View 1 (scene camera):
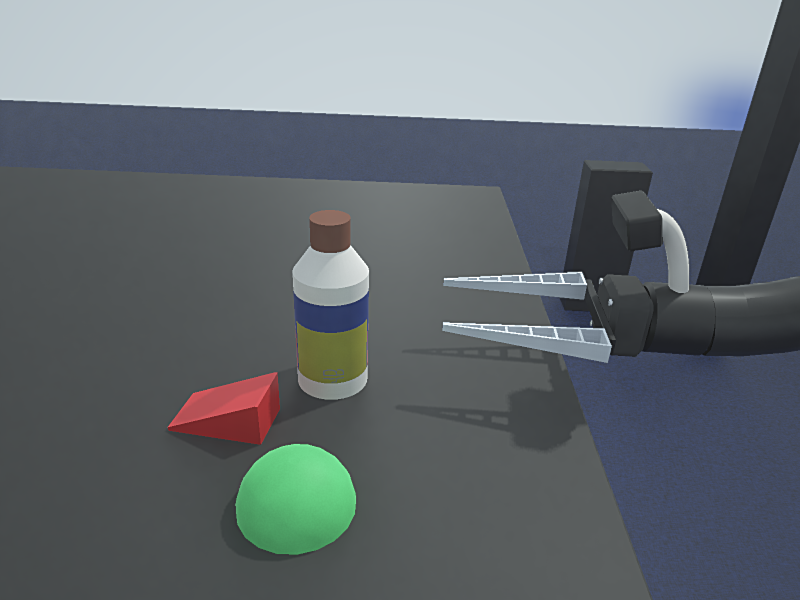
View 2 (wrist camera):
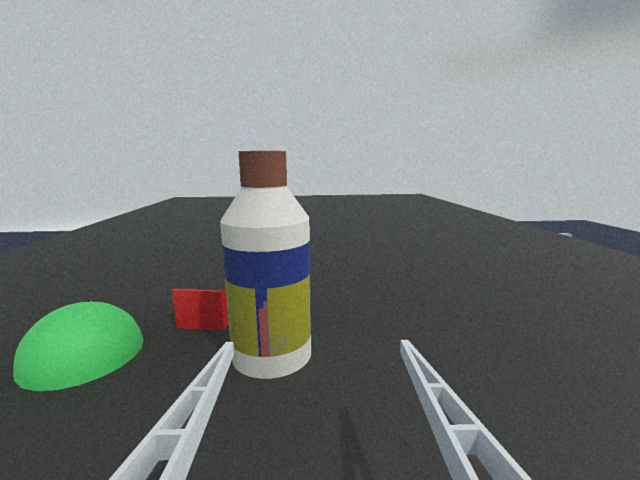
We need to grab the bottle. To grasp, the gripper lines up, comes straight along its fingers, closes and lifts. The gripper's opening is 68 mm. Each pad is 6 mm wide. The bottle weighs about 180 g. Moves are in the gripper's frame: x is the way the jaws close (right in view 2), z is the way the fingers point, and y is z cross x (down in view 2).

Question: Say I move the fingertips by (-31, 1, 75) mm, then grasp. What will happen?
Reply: It's held firmly, and lifts cleanly.

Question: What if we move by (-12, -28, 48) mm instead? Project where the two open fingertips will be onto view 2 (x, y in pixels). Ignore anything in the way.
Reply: (229, 248) and (358, 247)

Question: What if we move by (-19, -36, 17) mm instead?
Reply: (193, 251) and (351, 250)

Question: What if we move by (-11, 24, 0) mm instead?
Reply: (210, 399) and (370, 397)
